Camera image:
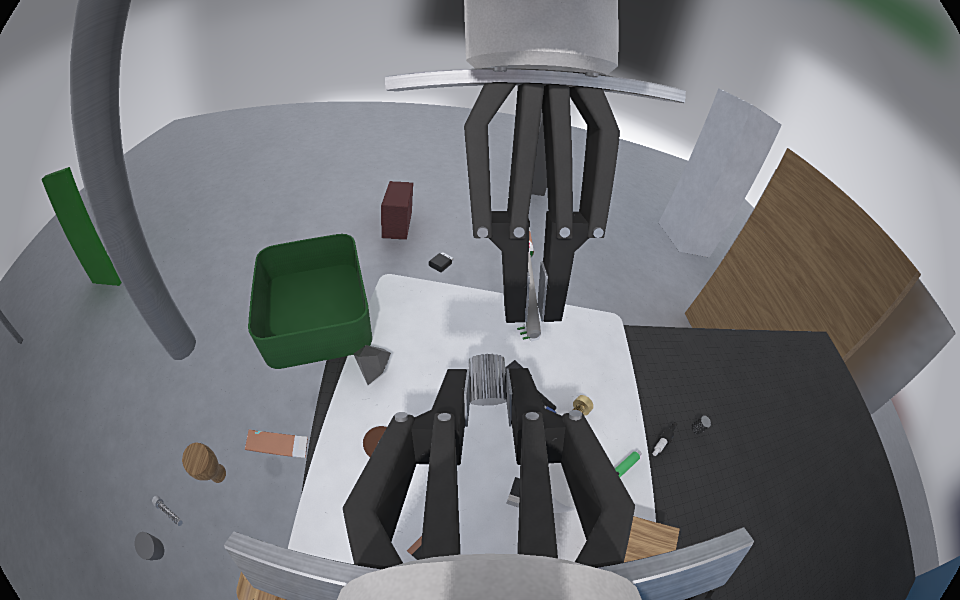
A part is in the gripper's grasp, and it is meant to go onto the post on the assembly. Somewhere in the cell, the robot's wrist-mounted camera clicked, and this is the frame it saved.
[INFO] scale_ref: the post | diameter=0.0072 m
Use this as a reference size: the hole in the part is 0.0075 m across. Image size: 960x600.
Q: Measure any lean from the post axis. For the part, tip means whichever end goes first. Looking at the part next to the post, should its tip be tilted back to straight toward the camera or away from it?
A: Its tip should be tilted back away from the camera.
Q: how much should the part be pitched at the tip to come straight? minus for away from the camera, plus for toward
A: -9.7°
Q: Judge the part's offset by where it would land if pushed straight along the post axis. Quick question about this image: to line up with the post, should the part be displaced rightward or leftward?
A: It should be displaced rightward.
